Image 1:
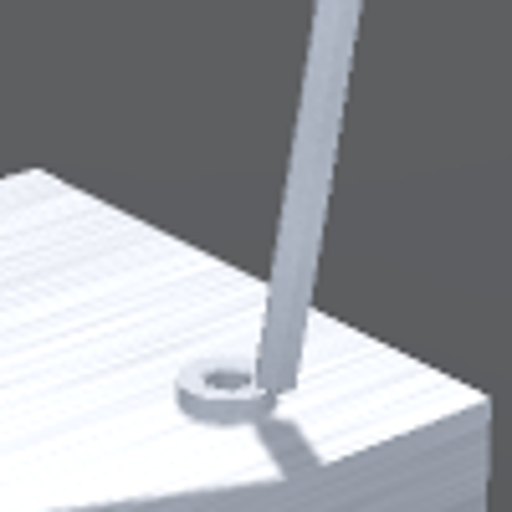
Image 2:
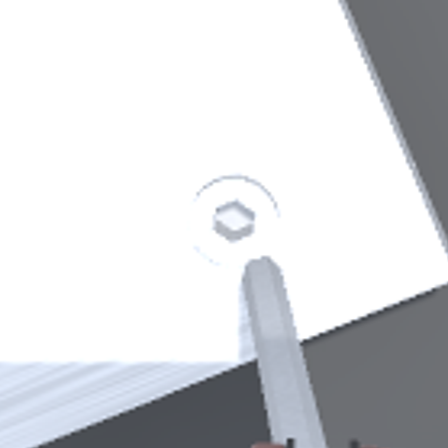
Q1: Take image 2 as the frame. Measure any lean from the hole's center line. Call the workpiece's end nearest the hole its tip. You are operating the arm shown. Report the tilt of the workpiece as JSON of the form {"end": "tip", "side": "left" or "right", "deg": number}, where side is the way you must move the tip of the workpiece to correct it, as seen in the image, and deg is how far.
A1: {"end": "tip", "side": "right", "deg": 7}
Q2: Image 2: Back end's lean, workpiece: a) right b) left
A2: a
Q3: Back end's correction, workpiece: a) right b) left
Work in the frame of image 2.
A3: b
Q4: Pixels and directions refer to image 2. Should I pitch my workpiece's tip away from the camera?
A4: Yes.
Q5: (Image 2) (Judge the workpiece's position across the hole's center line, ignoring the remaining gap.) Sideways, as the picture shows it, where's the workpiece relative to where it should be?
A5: Too far right
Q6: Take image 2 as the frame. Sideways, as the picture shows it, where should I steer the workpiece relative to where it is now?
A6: Further left
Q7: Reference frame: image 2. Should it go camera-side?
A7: Yes.
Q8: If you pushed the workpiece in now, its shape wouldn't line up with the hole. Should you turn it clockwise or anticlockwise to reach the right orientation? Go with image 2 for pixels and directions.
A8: Turn it anticlockwise.
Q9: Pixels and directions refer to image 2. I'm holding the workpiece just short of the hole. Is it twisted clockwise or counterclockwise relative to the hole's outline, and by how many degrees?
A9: Clockwise, 8 degrees.
